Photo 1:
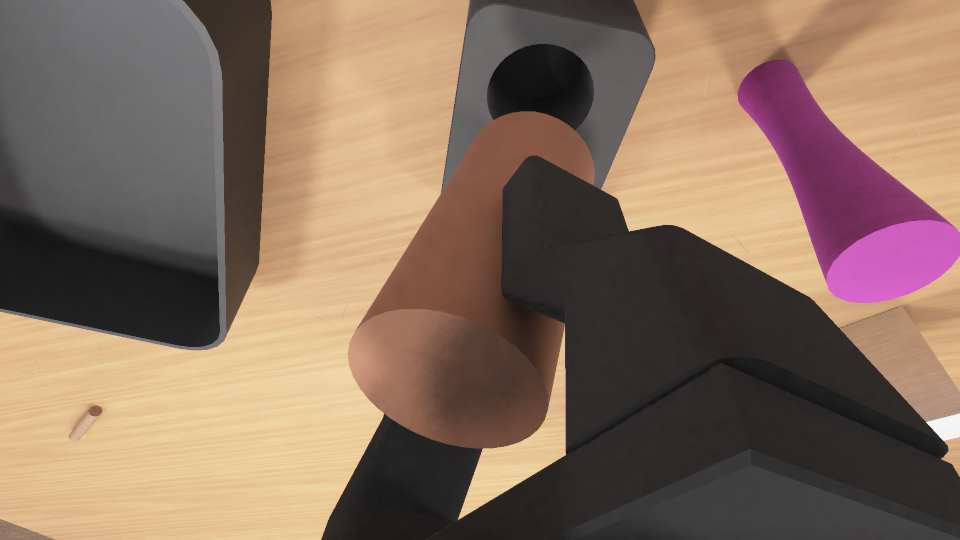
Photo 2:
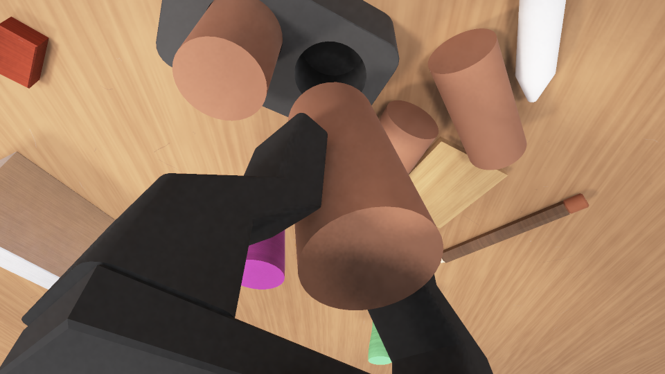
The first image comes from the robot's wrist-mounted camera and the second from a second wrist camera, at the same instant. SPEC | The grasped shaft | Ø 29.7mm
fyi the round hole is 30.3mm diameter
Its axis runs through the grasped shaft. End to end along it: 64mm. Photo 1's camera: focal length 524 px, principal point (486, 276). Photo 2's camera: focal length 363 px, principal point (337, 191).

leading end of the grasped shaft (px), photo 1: (529, 173)
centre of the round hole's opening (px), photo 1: (540, 97)
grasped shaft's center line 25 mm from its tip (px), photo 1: (505, 233)
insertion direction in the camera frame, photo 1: [0.03, -0.73, 0.69]
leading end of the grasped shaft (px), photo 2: (331, 124)
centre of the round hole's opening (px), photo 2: (330, 76)
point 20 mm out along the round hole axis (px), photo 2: (328, 103)
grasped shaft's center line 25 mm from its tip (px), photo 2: (342, 163)
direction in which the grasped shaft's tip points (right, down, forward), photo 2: [-0.14, -0.59, 0.80]
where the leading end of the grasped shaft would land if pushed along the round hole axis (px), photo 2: (335, 69)
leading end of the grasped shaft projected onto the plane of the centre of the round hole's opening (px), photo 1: (526, 93)
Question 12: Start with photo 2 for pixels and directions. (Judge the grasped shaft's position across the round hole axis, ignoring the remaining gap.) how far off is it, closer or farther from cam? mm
closer, 3.5 mm
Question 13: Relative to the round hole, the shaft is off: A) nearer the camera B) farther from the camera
A
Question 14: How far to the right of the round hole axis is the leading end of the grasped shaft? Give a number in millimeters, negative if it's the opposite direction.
+1.9
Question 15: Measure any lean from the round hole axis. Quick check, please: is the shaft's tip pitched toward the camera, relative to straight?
No
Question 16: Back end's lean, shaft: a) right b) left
a
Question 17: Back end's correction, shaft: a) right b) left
b
